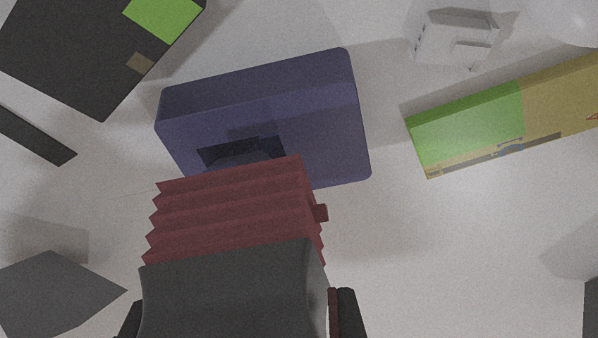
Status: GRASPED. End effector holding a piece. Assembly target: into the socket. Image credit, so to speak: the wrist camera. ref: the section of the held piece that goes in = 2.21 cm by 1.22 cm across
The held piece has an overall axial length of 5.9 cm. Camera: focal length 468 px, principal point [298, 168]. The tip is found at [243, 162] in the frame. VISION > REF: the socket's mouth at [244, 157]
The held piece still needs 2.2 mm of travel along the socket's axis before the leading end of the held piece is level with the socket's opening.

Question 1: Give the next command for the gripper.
It's lined up and straight, so slide it straight in.
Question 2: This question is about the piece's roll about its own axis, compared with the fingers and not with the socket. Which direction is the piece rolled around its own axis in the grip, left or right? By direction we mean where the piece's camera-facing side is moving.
left
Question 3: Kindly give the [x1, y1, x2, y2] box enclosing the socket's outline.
[195, 131, 289, 179]
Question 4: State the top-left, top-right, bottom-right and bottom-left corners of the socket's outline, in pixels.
[195, 149], [277, 131], [289, 164], [213, 179]
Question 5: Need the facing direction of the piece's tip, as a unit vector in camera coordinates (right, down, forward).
[-0.06, -0.75, 0.66]
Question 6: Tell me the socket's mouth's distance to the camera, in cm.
13.6 cm
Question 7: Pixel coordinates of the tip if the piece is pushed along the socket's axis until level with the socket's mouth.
[243, 157]
